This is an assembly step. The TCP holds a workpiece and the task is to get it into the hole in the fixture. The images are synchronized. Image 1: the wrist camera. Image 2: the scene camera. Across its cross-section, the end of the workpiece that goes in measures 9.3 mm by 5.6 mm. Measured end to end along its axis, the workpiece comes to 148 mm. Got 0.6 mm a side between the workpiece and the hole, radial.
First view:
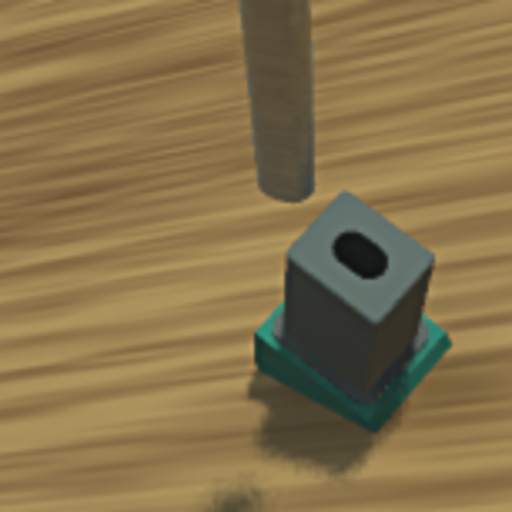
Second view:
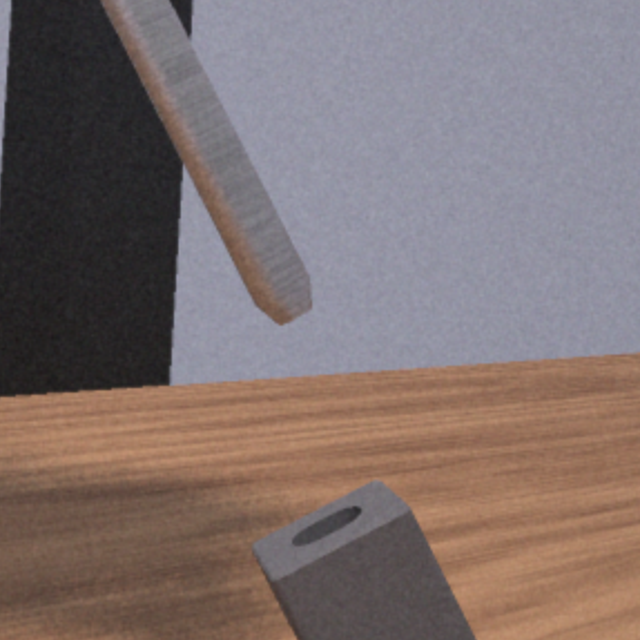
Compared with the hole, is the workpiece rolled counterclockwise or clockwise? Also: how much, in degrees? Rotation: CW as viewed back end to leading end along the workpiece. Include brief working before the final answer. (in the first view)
Across its leading end, its midline runs from (269, 189) to (303, 196)
Matched to the hole, that would run from (273, 182) to (300, 202)
So it's rolled about 27° counterclockwise
=> 27 degrees counterclockwise
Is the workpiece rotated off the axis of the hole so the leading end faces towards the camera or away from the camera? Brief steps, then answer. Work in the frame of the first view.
If it were straight, the workpiece would be seen about 25° from end-on
It's seen about 23° from end-on
Its back end leans 25 - 23 = 2° towards the camera, so its leading end points away from the camera
=> Away
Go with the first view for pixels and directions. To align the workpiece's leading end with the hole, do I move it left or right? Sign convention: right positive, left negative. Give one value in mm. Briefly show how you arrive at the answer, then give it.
Leading end at (286, 192), hole at (360, 255)
Gap along the axis ≈ 25.4 mm
Pushed straight in, it lands at (284, 254)
Its miss has a component of 75.8 px left
Scale that way ≈ 5.84 px/mm
Offset = 75.8 / 5.84 = 13.0 mm
=> 13.0
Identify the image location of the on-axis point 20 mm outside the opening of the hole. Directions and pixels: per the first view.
(367, 206)
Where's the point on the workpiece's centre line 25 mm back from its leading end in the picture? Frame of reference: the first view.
(282, 128)
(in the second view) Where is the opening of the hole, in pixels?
(326, 526)
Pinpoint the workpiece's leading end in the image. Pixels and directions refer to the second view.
(295, 316)
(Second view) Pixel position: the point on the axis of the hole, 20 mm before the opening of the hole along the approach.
(260, 393)
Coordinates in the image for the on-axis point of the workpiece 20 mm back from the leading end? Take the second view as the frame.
(231, 189)
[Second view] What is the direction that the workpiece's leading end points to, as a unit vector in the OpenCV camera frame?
[0.45, 0.89, -0.05]
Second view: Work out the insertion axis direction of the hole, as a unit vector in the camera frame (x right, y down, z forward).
[0.45, 0.89, 0.01]
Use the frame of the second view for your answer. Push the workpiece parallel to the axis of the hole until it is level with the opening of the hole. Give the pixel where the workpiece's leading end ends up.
(376, 477)
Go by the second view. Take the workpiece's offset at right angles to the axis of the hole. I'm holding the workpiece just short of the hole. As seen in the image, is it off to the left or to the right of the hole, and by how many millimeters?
To the right, 9.1 mm
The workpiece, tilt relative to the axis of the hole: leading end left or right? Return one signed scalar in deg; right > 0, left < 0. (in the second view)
0
